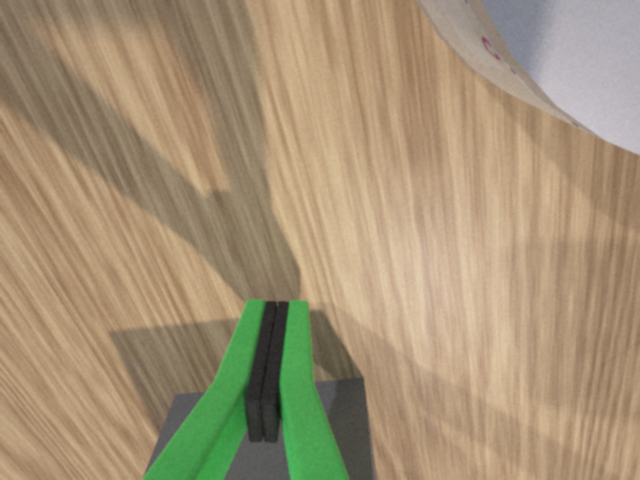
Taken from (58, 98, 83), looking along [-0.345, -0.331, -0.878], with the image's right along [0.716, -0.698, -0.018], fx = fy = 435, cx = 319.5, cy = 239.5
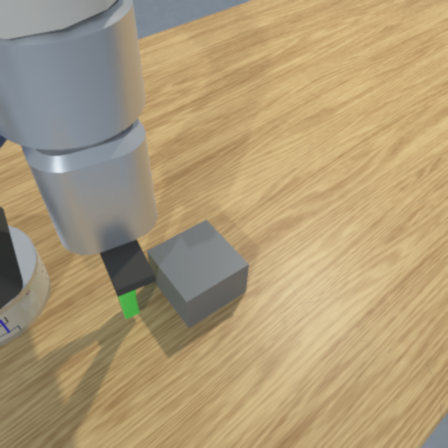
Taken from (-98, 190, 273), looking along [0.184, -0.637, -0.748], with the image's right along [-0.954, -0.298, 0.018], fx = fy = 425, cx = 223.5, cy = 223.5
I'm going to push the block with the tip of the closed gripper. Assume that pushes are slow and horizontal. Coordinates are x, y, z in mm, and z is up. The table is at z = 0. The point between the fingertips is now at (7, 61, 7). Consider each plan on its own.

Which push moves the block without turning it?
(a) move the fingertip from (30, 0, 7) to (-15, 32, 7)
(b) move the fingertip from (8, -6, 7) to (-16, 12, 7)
(b)

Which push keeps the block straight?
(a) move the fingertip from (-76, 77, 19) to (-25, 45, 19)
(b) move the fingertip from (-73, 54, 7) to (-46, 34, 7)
(b)

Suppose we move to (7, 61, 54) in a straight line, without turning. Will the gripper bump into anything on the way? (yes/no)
no
